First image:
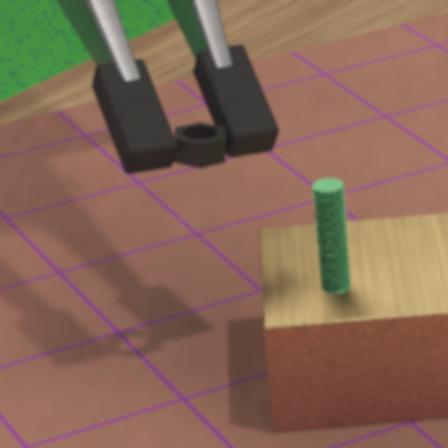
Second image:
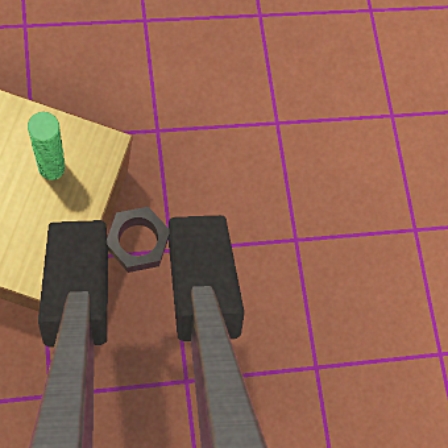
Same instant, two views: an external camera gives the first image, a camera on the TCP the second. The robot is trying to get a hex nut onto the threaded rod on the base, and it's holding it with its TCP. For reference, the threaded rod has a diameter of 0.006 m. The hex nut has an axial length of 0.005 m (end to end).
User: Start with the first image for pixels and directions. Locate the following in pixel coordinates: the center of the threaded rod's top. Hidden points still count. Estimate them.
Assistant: [328, 184]

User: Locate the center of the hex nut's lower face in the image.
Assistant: [200, 157]

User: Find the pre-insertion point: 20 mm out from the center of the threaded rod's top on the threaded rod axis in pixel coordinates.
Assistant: [320, 83]

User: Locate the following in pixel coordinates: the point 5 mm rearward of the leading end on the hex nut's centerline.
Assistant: [199, 133]

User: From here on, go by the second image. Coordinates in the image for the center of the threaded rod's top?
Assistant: [43, 125]

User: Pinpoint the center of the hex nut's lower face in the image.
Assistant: [138, 243]

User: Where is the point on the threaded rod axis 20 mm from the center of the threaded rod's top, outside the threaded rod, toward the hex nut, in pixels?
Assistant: [32, 69]

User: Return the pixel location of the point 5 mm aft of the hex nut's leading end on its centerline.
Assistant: [138, 236]

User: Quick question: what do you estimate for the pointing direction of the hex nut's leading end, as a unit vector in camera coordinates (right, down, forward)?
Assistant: [0.00, 0.21, 0.98]

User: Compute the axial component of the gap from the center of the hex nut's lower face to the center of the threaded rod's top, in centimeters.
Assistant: 0.05

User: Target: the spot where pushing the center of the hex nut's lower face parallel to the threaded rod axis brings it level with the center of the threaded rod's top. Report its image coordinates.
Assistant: [138, 244]

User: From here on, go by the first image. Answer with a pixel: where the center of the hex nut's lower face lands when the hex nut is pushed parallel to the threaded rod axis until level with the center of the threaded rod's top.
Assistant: [200, 160]

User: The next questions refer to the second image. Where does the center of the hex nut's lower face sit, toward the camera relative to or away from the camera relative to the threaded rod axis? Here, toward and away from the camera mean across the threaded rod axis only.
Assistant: toward

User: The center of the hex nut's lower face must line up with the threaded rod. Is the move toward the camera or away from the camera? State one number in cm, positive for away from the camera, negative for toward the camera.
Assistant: 2.28

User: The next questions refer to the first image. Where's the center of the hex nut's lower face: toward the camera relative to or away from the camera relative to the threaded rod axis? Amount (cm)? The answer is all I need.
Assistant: 1.56 cm away

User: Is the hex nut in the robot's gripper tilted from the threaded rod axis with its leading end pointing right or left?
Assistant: left

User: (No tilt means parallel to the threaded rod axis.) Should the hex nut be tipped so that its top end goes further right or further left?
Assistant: left
